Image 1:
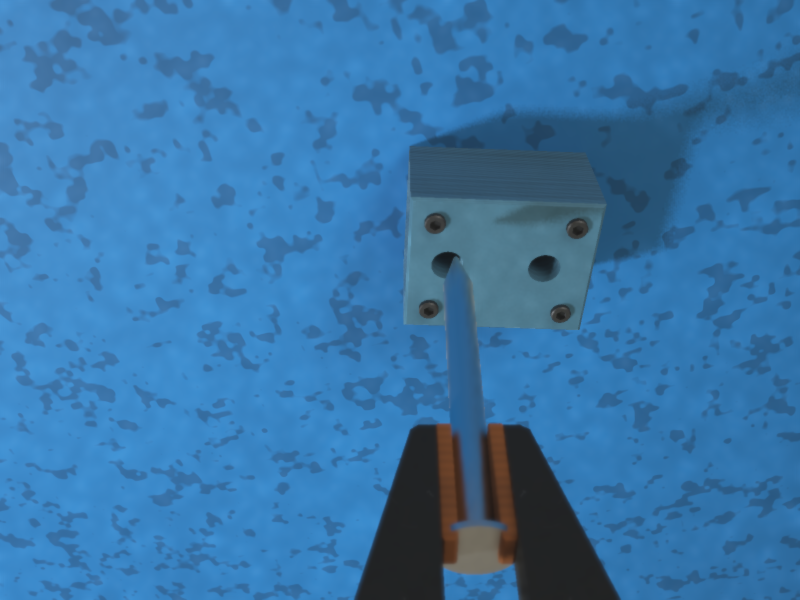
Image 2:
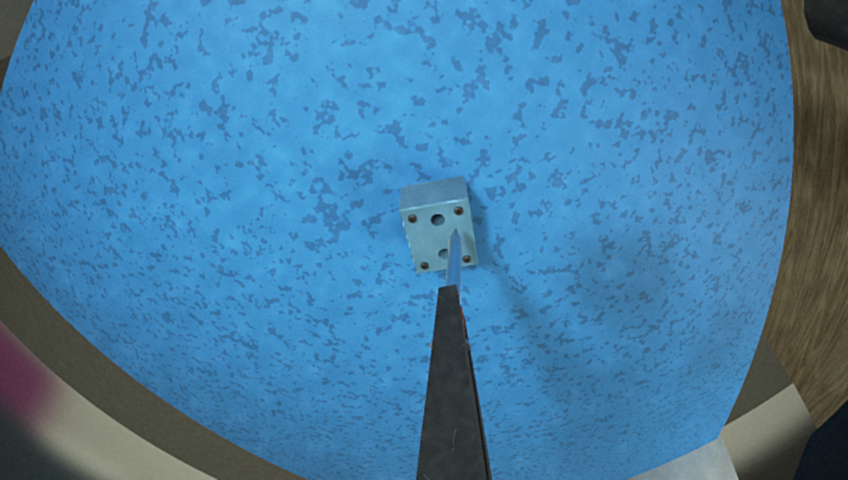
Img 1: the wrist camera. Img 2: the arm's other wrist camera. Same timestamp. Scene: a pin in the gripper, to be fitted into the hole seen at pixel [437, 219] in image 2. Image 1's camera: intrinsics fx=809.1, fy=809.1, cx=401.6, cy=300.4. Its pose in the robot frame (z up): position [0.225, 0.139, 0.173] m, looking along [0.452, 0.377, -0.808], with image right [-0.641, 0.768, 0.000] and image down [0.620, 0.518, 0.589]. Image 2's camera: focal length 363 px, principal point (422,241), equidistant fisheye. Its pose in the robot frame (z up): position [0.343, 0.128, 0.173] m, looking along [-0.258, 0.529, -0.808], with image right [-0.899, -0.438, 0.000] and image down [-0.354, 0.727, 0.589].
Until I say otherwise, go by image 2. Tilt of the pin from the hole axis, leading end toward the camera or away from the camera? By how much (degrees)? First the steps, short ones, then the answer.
Leading end at (455,229)
30 mm back along its center line: (453,272)
If it were straight, that would be at (461,271)
The difference has a component of 0.5 px away from the camera
At about 1.89 px/mm, that's 0.5 / 1.89 = 0.3 mm
Its rear end leans asin(0.3 / 30) = 1° that way, so its leading end points toward the camera
Answer: 1° toward
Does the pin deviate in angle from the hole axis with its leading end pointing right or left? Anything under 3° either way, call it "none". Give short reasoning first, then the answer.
Leading end at (455,229)
30 mm back along its center line: (453,272)
If it were straight, that would be at (461,271)
The difference has a component of 7.5 px left
At about 2.51 px/mm, that's 7.5 / 2.51 = 3.0 mm
Its rear end leans asin(3.0 / 30) = 6° that way, so its leading end points right
Answer: right
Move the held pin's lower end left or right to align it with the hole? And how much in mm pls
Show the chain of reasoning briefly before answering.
Leading end at (455,229), hole at (437,219)
Gap along the axis ≈ 9.4 mm
Pushed straight in, it lands at (454,218)
Its miss has a component of 16.6 px right
Scale that way ≈ 2.06 px/mm
Offset = 16.6 / 2.06 = 8.1 mm
Answer: 8.1 mm left
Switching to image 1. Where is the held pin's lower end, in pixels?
(455,258)
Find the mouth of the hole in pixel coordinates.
(447,265)
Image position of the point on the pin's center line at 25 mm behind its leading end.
(462,344)
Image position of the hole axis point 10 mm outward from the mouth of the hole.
(449,291)
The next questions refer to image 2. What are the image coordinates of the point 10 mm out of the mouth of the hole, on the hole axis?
(438,231)
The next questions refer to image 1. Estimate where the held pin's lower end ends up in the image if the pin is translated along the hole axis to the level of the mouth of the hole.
(453,234)
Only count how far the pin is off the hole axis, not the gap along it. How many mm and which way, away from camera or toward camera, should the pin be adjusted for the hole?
7.8 mm away from the camera.
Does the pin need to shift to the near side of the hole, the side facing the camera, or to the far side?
far
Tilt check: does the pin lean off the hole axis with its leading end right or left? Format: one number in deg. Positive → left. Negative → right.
-1
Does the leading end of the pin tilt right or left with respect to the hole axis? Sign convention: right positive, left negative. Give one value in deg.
1
